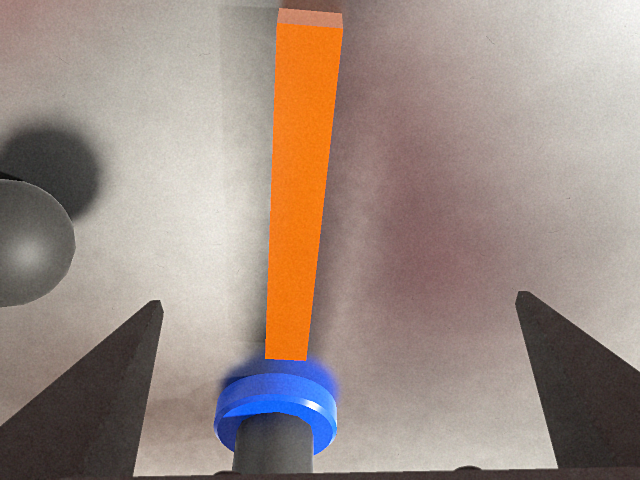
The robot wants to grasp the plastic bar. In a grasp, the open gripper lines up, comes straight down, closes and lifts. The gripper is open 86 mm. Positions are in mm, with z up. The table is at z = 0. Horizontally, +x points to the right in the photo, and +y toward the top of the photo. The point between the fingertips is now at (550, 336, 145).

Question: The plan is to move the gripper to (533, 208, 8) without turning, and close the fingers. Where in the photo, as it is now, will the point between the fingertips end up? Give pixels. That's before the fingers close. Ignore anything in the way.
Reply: (296, 281)

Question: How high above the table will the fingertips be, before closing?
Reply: 8 mm

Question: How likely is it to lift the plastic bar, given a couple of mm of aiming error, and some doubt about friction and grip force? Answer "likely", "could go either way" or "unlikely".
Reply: likely

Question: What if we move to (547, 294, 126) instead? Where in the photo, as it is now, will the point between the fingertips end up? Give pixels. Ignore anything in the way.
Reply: (324, 349)

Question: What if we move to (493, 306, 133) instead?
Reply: (139, 342)

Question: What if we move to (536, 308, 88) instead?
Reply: (291, 238)

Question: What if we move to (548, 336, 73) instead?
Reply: (325, 146)

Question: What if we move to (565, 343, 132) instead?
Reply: (396, 245)

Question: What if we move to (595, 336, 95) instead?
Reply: (478, 184)

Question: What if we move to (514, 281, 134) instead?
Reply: (222, 395)
